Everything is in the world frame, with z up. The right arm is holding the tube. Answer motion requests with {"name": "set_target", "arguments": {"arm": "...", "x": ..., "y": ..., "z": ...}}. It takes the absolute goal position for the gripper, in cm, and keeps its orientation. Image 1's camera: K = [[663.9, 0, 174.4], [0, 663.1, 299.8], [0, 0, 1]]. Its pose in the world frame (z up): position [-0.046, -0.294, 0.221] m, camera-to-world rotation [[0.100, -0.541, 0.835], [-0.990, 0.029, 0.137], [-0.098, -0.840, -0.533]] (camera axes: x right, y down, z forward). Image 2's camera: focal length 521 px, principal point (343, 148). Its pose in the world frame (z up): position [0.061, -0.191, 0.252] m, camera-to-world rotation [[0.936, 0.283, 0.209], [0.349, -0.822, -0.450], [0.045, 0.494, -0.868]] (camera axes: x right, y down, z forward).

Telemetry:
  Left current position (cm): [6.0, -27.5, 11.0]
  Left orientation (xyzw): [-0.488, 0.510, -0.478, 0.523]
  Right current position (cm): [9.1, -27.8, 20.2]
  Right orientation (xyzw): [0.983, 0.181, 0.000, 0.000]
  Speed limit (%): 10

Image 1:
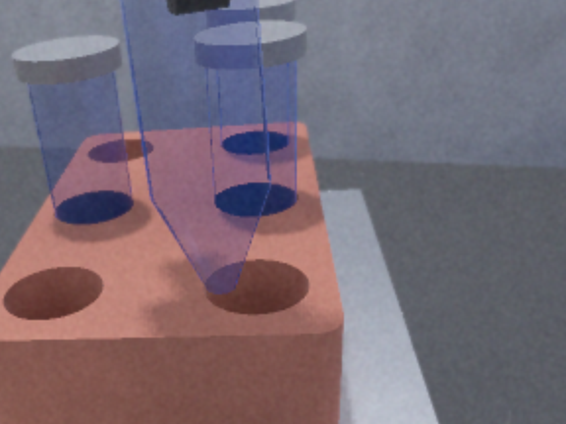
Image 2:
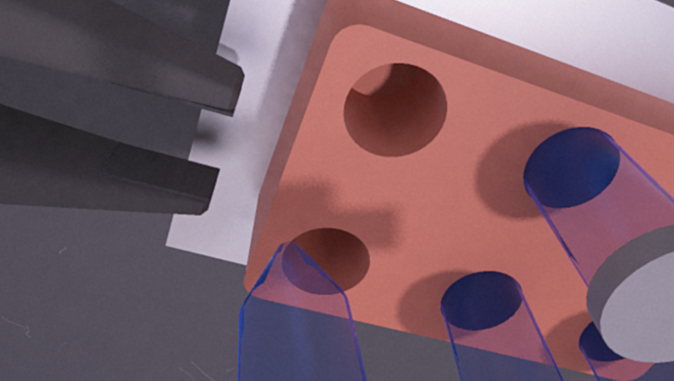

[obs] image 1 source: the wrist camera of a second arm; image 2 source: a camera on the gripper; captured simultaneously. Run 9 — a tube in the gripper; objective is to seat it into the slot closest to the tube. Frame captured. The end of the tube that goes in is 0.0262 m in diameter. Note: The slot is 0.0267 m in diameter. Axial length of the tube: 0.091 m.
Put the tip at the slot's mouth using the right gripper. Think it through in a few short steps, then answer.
Now at [9.1, -27.8, 20.2]
Move by [1.4, -0.8, -0.8]
x: 9.1 + 1.4 = 10.5
y: -27.8 - 0.8 = -28.6
z: 20.2 - 0.8 = 19.4
So: {"name": "set_target", "arguments": {"arm": "right", "x": 10.5, "y": -28.6, "z": 19.4}}
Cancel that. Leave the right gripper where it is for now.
{"name": "set_target", "arguments": {"arm": "right", "x": 9.1, "y": -27.8, "z": 20.2}}
